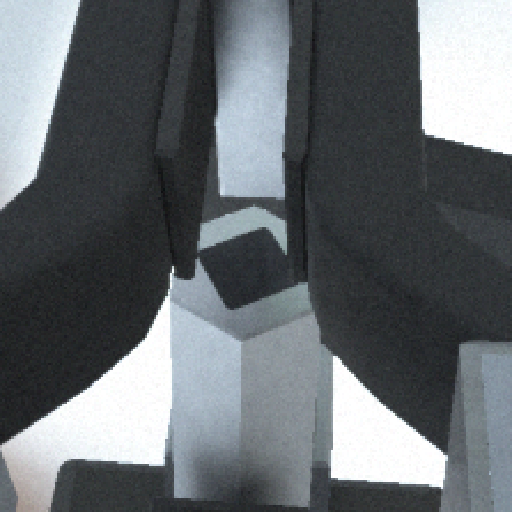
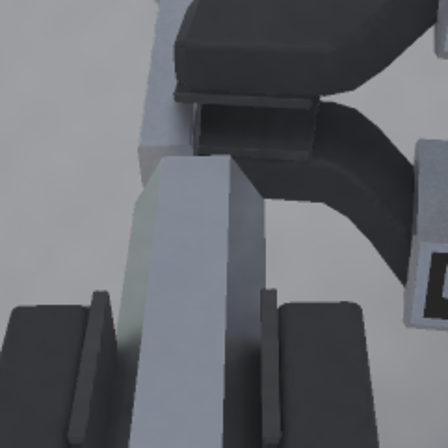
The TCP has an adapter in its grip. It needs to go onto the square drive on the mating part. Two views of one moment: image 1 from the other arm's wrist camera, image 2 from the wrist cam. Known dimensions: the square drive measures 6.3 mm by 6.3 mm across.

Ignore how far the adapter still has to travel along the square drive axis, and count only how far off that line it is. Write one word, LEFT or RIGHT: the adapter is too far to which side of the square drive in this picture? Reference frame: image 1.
LEFT
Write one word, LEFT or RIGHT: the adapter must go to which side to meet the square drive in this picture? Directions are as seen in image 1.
RIGHT
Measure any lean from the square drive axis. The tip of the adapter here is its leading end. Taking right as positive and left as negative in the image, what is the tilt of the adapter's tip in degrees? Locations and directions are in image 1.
2.8°
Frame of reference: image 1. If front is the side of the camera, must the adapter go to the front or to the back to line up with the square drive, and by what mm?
To the back, 4 mm.
